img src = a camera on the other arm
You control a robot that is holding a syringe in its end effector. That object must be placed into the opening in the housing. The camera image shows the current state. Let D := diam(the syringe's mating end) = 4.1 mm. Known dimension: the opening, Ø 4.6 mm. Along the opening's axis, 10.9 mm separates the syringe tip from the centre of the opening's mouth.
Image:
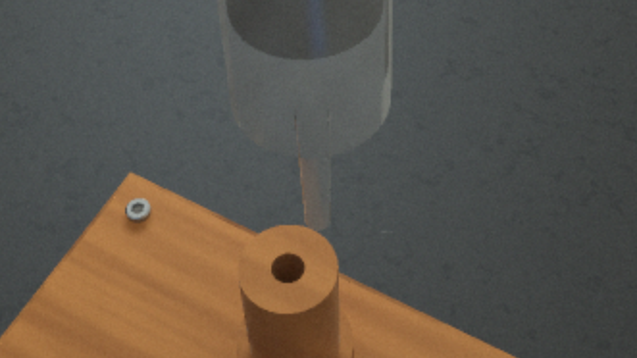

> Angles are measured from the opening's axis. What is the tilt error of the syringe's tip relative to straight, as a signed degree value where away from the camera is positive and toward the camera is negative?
-4°
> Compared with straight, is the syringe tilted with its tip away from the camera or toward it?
It's tilted with its tip toward the camera.
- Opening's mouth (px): (287, 268)
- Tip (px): (317, 220)
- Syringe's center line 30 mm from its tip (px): (308, 61)
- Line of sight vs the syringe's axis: 36°
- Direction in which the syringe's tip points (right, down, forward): [0.03, 0.68, 0.73]
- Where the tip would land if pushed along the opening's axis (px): (320, 262)
